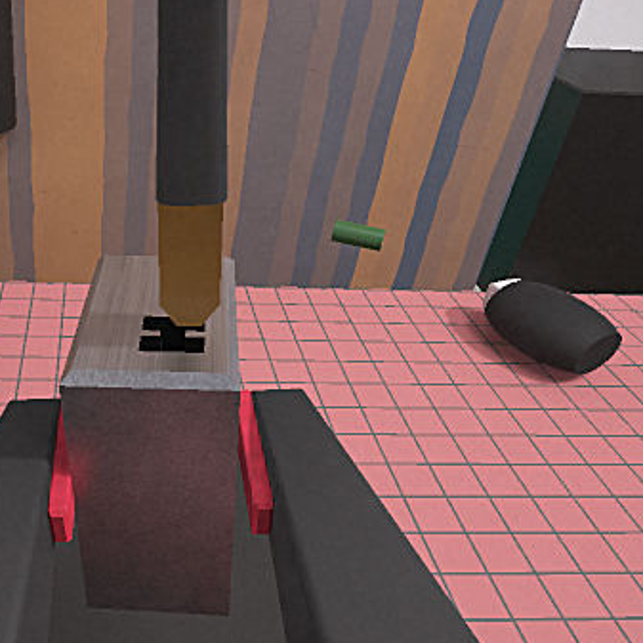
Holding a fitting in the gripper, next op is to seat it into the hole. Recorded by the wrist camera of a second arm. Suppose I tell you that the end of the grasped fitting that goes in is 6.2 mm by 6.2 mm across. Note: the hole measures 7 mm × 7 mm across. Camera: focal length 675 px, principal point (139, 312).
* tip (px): (188, 320)
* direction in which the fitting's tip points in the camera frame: [0.03, 0.87, 0.49]
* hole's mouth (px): (172, 333)
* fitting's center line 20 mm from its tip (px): (190, 137)
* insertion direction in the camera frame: [0.04, 0.85, 0.53]
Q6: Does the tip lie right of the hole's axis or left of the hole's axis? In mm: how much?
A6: 2 mm right
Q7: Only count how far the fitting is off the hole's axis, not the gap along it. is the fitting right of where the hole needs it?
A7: yes
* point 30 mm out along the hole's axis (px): (168, 47)
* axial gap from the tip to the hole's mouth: 2 mm
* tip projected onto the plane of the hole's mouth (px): (188, 333)
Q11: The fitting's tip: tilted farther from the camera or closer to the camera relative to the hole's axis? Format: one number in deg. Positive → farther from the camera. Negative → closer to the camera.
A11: -3
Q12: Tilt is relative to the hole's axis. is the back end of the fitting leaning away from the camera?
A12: yes
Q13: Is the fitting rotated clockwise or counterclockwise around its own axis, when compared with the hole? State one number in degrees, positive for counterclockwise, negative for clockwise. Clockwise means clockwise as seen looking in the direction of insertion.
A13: 3
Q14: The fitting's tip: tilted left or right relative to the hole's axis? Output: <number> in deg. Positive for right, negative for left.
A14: 0
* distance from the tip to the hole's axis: 2 mm
